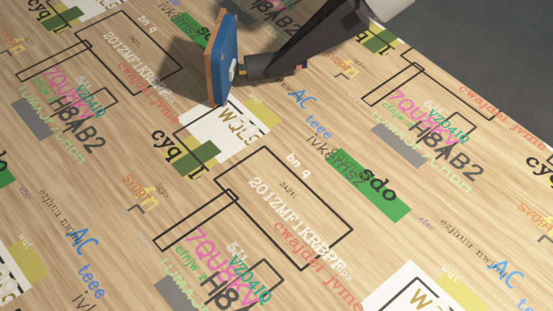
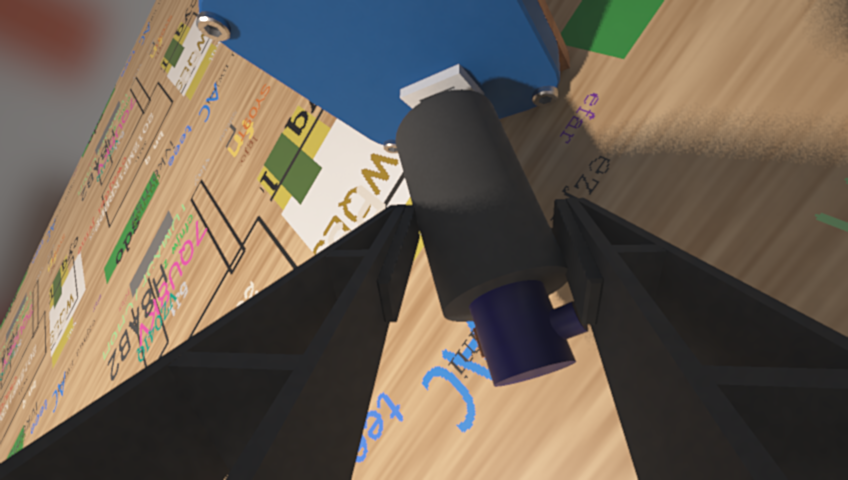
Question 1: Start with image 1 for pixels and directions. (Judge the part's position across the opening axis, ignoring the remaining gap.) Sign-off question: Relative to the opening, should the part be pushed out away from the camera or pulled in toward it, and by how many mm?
Out away from the camera, 1 mm
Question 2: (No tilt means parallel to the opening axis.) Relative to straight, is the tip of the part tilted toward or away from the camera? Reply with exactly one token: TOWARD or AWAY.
TOWARD
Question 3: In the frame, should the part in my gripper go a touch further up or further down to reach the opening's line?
down
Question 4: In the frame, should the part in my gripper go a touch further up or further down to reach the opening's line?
down
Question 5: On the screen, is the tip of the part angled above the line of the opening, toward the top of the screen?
No
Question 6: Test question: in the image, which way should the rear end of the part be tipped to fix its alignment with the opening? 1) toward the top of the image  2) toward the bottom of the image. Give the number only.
2
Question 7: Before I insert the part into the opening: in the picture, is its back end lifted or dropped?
Lifted
